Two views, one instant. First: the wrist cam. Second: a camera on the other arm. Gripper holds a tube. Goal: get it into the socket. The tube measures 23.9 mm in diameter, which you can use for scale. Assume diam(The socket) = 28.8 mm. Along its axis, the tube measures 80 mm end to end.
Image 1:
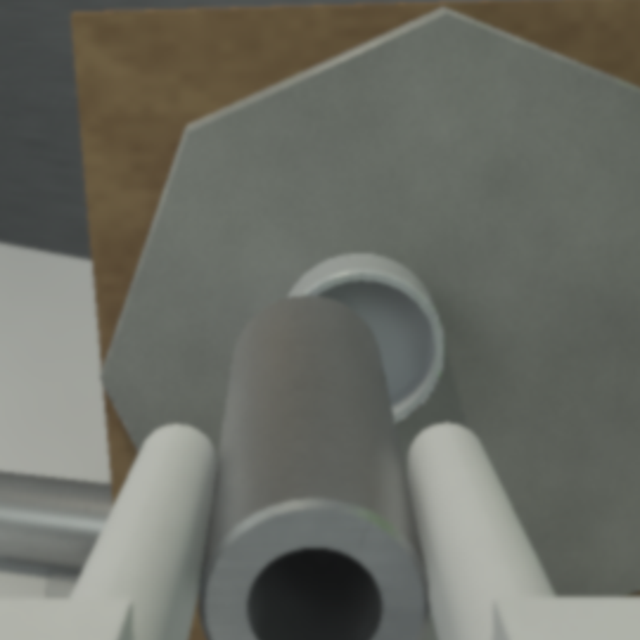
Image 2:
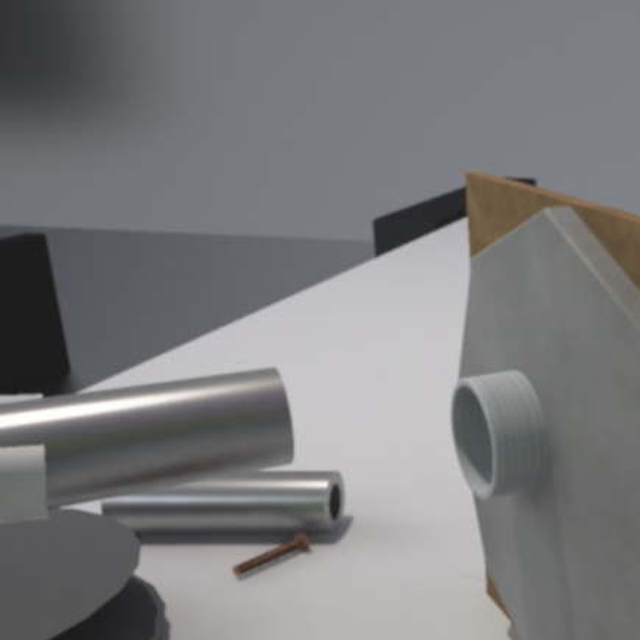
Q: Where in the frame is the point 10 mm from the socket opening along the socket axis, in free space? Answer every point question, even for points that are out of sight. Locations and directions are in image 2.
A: (434, 446)

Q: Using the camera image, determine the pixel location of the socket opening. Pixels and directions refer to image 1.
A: (361, 352)

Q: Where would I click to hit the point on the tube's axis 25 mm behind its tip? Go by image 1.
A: (308, 422)

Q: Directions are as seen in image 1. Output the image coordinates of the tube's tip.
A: (307, 368)

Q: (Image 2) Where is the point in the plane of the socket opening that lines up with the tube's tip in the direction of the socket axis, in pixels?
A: (455, 387)

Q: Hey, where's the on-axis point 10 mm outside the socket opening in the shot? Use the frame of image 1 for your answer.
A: (363, 368)

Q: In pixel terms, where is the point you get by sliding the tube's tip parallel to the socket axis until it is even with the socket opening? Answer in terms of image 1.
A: (306, 297)

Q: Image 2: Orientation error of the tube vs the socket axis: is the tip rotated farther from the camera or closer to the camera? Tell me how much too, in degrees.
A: 0.5 degrees farther

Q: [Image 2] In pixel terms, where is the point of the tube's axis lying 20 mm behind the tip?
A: (189, 430)

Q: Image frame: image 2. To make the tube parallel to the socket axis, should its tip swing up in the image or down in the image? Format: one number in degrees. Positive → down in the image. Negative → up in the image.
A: -0.2

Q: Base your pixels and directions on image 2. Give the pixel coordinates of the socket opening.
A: (472, 439)

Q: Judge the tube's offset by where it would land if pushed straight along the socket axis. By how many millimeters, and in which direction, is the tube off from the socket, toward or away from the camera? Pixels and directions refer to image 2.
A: 6 mm away from the camera

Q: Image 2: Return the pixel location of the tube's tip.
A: (282, 415)

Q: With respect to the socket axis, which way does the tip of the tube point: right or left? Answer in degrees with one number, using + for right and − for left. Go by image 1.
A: -0.4
